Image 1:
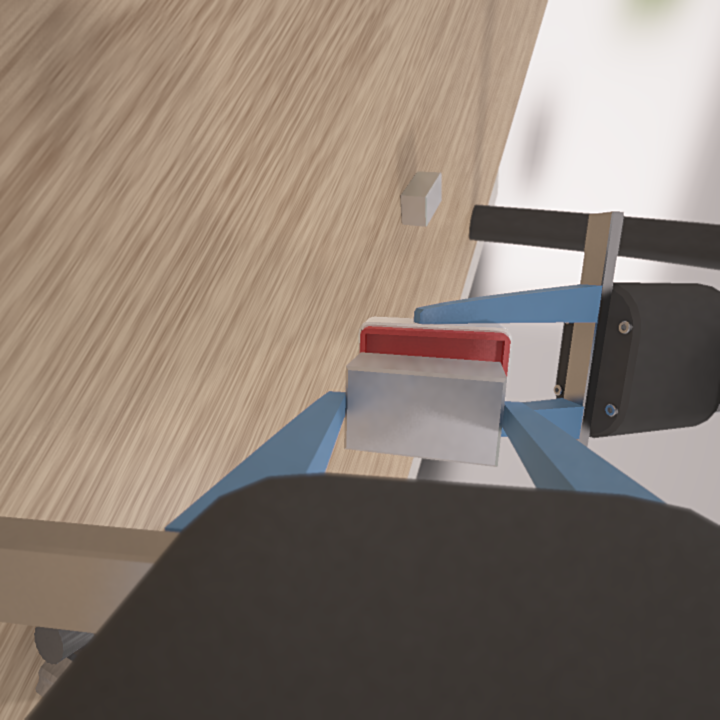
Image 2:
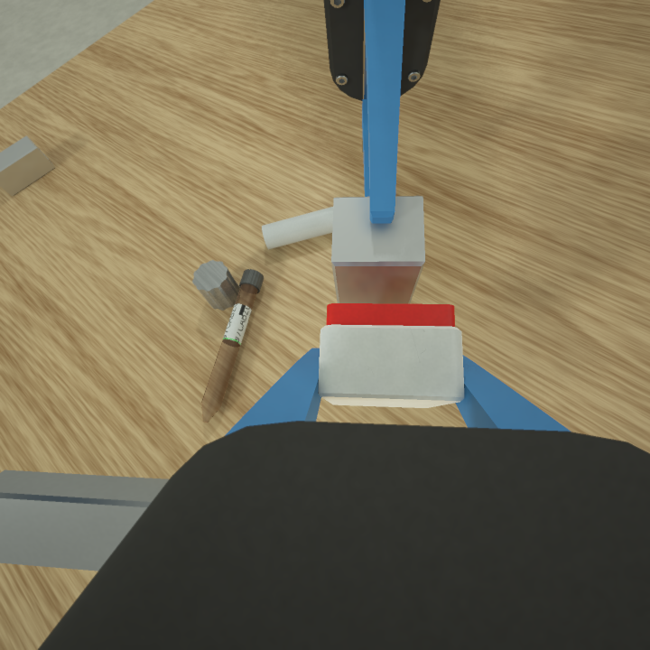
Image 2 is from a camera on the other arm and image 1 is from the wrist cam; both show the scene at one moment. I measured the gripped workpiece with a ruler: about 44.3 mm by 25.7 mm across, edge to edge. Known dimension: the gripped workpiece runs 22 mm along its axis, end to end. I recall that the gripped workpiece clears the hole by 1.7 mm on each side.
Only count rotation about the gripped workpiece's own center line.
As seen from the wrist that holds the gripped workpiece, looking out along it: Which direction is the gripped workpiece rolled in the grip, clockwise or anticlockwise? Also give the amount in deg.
0 deg
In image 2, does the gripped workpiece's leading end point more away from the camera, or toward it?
toward
